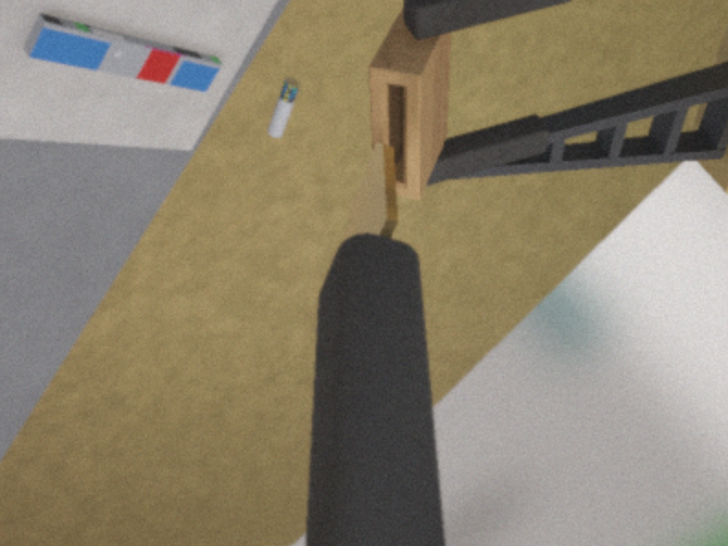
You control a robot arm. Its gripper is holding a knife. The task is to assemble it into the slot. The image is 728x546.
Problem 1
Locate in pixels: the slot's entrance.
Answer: (395, 139)
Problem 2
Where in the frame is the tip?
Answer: (366, 175)
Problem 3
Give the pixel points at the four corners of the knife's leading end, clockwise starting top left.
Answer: (376, 142), (381, 144), (356, 205), (351, 204)
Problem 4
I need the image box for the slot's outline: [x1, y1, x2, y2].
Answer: [385, 86, 403, 186]
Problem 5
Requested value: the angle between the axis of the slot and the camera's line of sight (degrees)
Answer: 44
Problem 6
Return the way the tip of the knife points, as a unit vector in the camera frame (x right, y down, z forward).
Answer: [0.00, -0.67, 0.75]
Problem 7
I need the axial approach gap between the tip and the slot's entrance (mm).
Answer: 10.0
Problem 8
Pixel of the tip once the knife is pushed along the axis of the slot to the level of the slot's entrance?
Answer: (381, 144)
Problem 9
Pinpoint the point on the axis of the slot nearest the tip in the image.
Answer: (379, 170)
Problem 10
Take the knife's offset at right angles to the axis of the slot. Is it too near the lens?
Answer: No
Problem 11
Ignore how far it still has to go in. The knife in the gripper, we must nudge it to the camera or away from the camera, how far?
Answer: To the camera, 3.1 mm.
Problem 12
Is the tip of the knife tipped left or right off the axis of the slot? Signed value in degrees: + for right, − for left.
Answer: -15
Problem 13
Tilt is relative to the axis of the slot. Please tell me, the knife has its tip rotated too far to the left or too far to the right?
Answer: Too far to the left.
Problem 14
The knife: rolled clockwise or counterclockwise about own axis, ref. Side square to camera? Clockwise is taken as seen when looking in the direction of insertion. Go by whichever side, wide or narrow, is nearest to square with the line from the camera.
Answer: clockwise
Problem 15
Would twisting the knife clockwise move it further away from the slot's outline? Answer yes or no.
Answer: Yes
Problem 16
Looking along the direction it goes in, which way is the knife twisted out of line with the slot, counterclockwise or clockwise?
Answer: It's twisted 20° clockwise out of line.
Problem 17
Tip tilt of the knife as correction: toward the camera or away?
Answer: As correction, the tip should be tilted 17° toward the camera.
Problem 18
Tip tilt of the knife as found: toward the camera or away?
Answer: As found, the tip is tilted 17° away from the camera.
